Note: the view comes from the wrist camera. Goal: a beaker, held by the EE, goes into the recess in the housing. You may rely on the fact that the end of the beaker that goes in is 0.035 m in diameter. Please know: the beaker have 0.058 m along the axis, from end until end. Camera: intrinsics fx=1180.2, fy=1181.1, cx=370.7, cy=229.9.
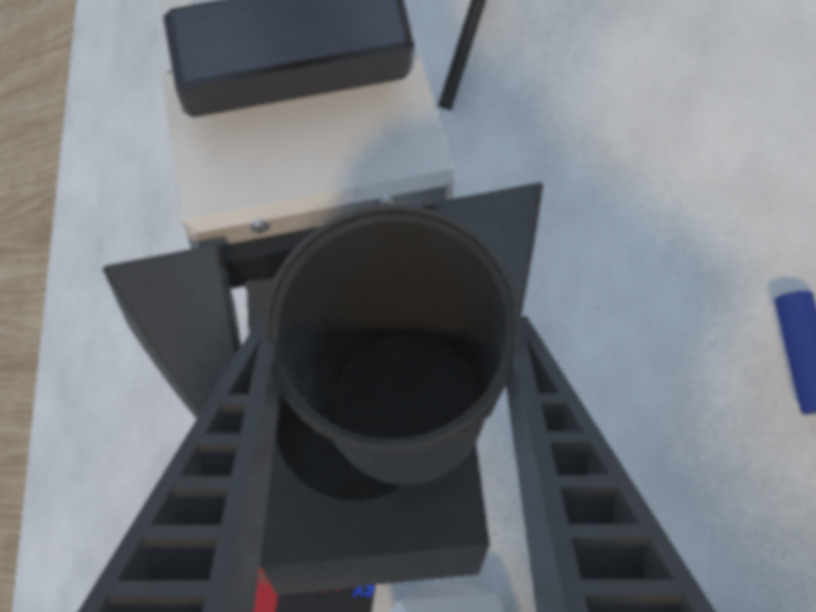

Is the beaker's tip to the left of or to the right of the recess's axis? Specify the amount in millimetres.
Right, 11.7 mm

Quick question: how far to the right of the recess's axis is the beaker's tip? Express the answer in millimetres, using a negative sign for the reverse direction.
11.7

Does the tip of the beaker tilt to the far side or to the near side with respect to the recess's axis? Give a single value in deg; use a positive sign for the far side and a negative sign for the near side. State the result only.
2

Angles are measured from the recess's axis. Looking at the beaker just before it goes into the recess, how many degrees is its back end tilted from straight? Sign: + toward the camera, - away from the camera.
+2°

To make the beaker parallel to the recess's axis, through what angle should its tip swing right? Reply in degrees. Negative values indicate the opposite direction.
-3
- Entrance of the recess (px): [355, 419]
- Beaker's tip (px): [406, 406]
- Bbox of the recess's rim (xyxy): [274, 342, 437, 500]
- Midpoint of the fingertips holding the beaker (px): [392, 344]
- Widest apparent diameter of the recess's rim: 163 px
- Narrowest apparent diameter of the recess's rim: 157 px
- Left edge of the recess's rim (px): [274, 422]
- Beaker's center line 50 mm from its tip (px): [393, 336]
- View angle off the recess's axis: 17°
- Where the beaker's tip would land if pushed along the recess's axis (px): [406, 416]
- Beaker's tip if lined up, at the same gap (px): [354, 408]
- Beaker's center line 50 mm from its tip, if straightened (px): [408, 325]
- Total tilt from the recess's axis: 4°
